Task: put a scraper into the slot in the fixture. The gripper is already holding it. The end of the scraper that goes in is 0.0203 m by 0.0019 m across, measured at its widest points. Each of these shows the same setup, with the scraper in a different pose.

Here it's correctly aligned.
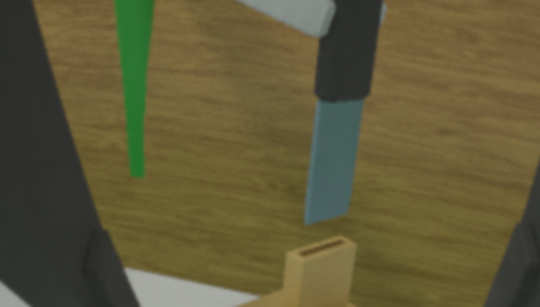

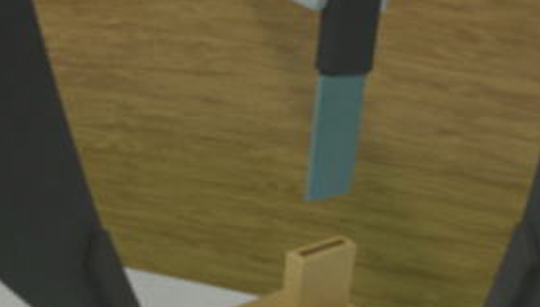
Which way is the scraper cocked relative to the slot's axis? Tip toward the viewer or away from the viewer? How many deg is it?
0°
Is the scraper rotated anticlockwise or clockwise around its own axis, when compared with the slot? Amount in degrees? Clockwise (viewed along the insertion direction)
0°
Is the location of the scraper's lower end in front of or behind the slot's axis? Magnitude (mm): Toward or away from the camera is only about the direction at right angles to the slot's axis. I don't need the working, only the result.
In front, 0.2 mm
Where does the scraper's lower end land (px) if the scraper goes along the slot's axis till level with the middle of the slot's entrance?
(321, 247)

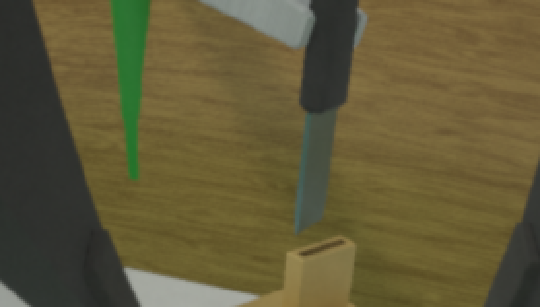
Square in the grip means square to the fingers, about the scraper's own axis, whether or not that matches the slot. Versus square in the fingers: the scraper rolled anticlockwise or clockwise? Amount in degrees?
Anticlockwise, 19°
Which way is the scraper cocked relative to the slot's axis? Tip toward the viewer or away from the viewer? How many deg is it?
0°
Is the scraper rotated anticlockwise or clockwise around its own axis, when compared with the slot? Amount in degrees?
Anticlockwise, 19°
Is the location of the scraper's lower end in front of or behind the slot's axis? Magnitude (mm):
Behind, 2.1 mm
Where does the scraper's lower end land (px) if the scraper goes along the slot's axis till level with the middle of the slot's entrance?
(307, 243)

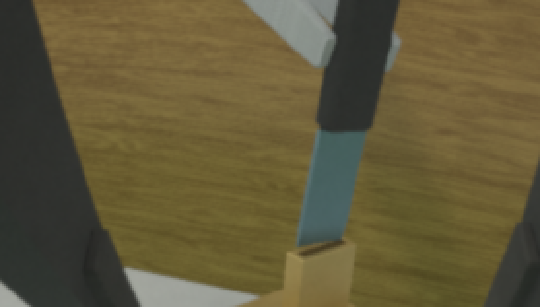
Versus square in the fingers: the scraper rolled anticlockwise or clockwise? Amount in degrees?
Anticlockwise, 9°
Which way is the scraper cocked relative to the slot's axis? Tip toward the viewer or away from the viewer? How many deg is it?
Away, 1°
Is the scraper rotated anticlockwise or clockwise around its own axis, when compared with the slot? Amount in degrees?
Clockwise, 7°
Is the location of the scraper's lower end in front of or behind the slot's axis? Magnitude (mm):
Behind, 2.0 mm
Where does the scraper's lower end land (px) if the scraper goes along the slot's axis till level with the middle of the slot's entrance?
(319, 244)

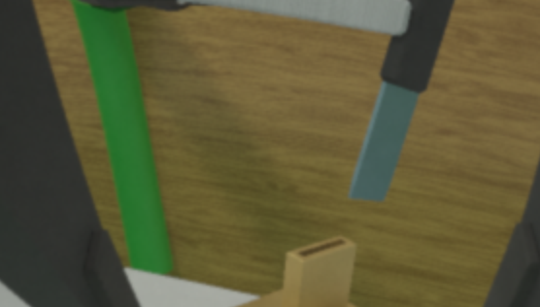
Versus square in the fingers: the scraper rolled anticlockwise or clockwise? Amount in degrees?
Clockwise, 6°
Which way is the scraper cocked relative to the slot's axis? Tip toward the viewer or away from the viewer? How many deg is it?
Toward, 11°
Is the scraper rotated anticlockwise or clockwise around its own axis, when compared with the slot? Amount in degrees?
0°
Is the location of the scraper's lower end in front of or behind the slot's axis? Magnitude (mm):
Behind, 13.2 mm
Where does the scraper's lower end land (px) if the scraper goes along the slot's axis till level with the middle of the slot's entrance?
(360, 237)

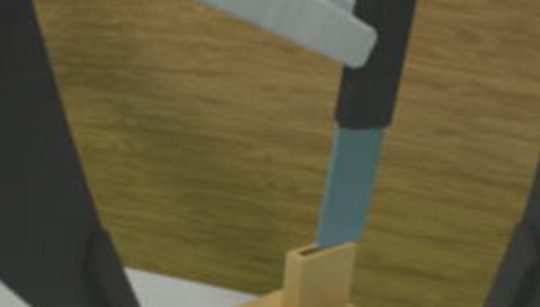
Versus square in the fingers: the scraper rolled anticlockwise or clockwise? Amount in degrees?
Clockwise, 27°
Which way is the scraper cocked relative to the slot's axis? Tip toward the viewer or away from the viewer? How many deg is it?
0°
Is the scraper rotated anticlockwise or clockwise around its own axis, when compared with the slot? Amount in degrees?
Clockwise, 4°
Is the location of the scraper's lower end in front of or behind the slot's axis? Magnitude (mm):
In front, 4.3 mm
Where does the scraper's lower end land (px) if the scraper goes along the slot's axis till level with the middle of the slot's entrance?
(336, 254)

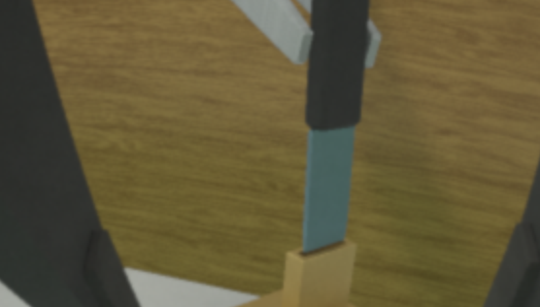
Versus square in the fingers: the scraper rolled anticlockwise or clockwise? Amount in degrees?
Anticlockwise, 22°
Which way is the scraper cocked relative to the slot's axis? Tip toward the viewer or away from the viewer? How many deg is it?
Toward, 3°
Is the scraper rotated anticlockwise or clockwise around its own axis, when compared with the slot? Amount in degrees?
0°
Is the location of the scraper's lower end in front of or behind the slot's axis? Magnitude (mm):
In front, 0.5 mm
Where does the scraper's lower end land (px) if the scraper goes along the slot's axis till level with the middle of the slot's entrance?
(324, 248)

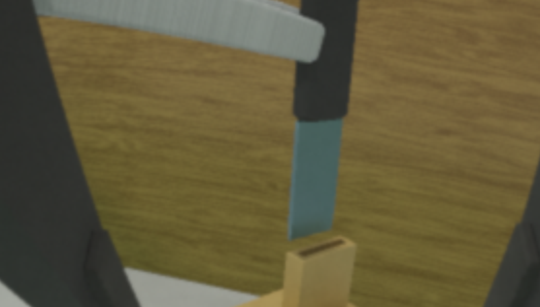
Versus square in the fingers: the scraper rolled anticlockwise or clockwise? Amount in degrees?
Clockwise, 30°
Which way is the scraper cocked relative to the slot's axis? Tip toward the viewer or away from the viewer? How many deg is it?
Toward, 2°
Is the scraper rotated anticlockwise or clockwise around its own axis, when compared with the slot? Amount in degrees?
Clockwise, 2°
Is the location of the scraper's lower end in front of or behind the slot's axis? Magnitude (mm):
Behind, 5.0 mm
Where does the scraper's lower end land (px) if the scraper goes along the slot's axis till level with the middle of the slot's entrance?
(309, 240)
